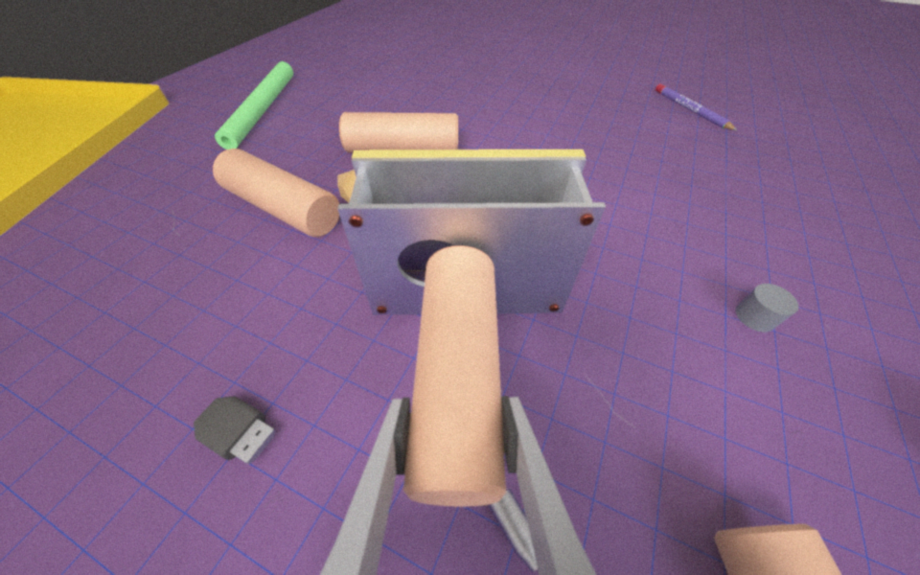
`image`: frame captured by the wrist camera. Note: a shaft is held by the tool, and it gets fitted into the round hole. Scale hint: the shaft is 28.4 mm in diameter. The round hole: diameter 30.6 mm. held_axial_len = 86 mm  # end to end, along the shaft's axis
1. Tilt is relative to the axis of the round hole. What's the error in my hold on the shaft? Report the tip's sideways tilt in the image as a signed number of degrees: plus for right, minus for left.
2°
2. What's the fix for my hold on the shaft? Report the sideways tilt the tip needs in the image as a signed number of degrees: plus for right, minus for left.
-2°
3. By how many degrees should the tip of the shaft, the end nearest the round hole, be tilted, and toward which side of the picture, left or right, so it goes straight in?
2° to the left
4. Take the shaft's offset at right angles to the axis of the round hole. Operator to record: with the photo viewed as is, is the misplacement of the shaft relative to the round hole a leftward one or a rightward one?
Rightward
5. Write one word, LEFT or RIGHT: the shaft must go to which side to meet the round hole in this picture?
LEFT
